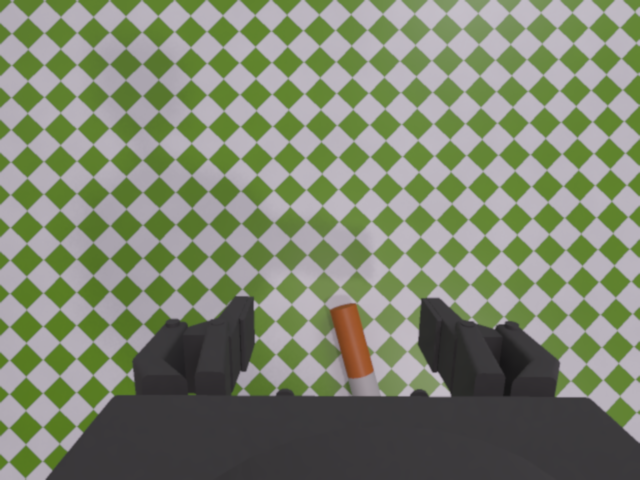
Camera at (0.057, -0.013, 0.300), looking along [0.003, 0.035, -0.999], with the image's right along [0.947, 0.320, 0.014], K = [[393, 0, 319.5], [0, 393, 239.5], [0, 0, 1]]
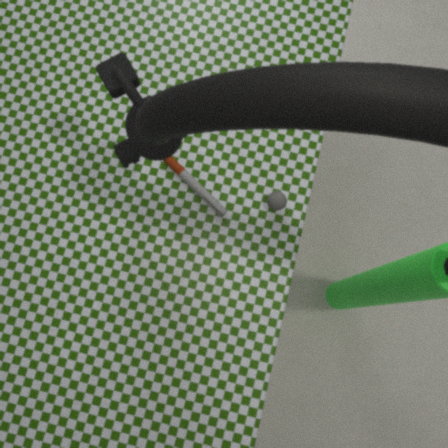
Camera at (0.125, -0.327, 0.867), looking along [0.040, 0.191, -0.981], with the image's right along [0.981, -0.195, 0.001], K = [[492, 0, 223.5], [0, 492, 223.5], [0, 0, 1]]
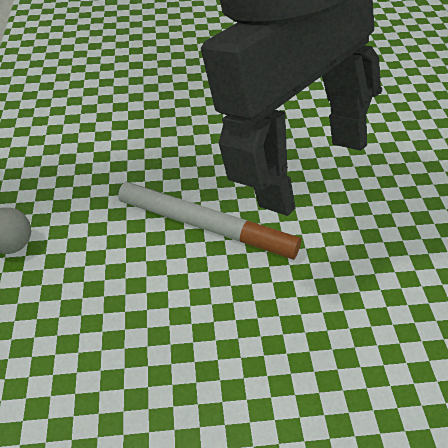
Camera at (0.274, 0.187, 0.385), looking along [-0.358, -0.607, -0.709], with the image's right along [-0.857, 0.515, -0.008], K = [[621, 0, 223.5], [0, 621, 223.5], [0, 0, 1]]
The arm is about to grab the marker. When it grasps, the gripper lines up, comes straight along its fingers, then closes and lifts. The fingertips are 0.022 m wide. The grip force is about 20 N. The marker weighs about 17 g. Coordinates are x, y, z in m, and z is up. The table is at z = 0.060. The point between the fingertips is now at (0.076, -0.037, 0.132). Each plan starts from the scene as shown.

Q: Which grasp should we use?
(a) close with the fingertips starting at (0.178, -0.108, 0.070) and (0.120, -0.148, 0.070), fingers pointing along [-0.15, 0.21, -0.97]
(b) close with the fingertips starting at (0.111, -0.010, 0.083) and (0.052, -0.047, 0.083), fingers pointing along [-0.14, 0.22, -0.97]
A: (a)
